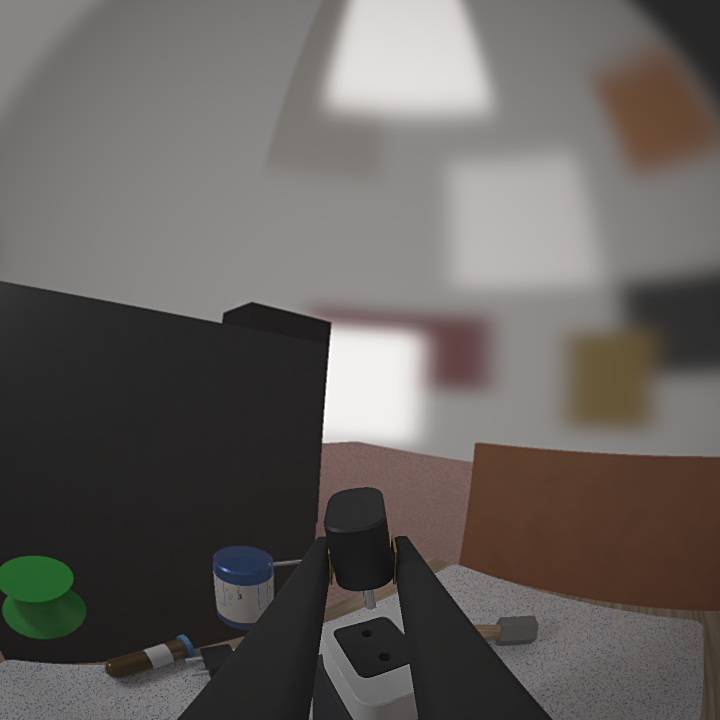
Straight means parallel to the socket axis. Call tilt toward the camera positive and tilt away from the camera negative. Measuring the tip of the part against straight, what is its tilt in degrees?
-4°
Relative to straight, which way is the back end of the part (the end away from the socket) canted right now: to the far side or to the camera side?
Camera side
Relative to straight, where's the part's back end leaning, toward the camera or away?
It's leaning toward the camera.
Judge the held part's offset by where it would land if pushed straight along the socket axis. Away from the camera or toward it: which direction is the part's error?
Away from the camera.
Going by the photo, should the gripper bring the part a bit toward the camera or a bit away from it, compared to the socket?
A bit toward the camera, 4.5 mm.
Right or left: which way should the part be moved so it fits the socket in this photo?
right
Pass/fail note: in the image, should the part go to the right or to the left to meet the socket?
To the right
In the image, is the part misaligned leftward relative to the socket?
Yes
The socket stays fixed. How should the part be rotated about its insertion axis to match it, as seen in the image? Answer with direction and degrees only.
counterclockwise 23 degrees
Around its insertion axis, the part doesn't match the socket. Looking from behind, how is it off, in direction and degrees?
Clockwise by 23°
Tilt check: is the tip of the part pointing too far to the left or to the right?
right
